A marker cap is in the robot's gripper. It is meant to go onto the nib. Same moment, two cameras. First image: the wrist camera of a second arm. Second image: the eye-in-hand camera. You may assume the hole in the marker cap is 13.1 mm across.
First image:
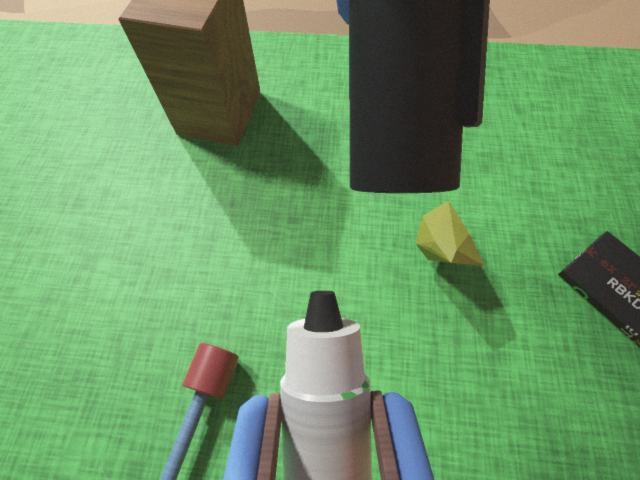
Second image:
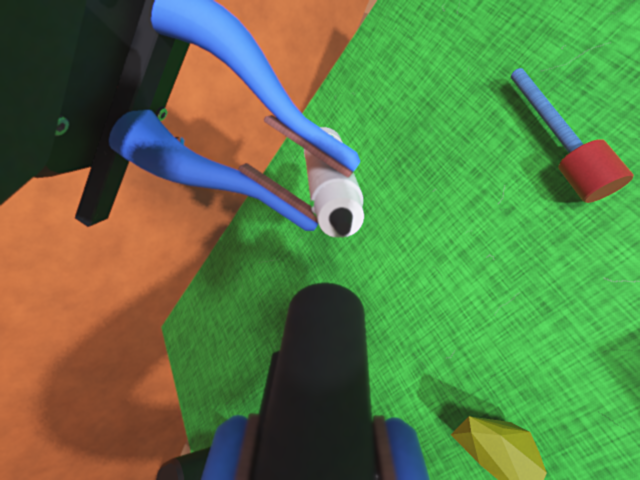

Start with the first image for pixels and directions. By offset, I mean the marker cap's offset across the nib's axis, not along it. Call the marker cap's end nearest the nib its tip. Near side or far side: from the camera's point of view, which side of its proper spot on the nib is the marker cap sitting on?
Far side

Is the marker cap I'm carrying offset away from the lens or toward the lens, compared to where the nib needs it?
It's offset away from the lens.

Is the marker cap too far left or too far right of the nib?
right

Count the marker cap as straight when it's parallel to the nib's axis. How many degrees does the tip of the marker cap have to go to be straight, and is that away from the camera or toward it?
8°, toward the camera

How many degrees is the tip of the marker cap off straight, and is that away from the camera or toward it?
8°, away from the camera

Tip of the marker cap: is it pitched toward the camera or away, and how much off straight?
Away, 8°
